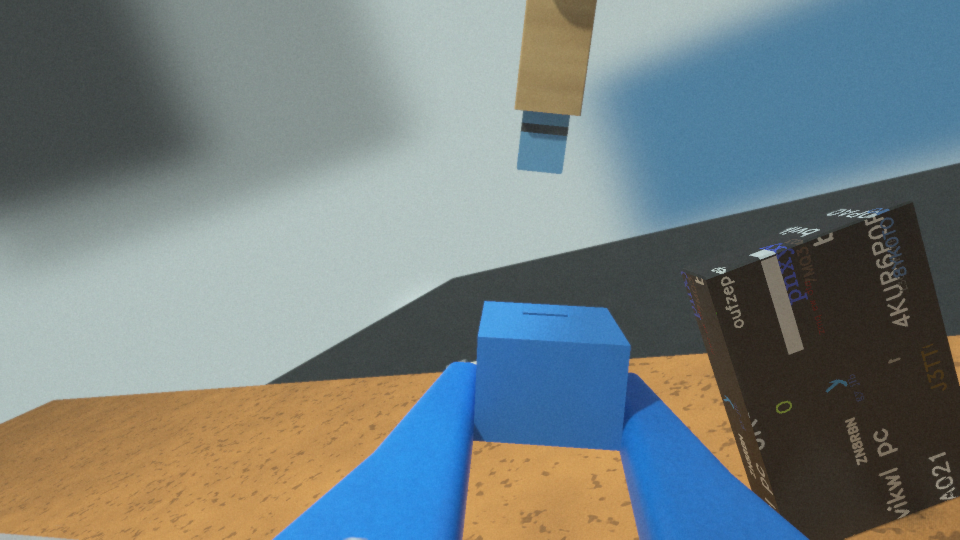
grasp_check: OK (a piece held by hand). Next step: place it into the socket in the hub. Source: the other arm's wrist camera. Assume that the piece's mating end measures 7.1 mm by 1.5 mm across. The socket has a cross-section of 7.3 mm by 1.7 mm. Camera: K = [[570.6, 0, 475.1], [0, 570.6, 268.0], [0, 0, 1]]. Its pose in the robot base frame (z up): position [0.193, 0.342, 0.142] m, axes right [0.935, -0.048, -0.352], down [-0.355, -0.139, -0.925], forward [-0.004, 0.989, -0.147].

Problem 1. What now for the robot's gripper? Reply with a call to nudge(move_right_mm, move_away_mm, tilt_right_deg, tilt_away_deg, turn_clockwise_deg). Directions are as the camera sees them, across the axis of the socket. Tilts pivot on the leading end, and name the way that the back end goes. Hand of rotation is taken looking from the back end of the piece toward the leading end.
nudge(2.5, 1.0, -4, 4, 0)

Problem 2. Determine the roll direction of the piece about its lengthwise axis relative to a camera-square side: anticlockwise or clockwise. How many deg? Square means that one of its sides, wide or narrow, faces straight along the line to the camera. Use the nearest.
Anticlockwise, 2.9°

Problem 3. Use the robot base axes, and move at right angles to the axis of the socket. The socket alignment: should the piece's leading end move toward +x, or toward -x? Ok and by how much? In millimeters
+x, 2.5 mm

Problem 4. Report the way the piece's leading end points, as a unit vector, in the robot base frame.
[-0.43, 0.14, -0.89]

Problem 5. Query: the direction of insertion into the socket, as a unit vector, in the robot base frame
[-0.39, 0.05, -0.92]
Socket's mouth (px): (545, 313)
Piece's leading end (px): (539, 171)
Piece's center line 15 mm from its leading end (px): (551, 70)
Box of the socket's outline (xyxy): [523, 311, 568, 316]
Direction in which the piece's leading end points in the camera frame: [-0.10, 0.96, 0.27]
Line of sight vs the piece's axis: 84.7°
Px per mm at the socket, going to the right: 6.1
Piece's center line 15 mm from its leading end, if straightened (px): (545, 70)
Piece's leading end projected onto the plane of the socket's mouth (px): (530, 314)
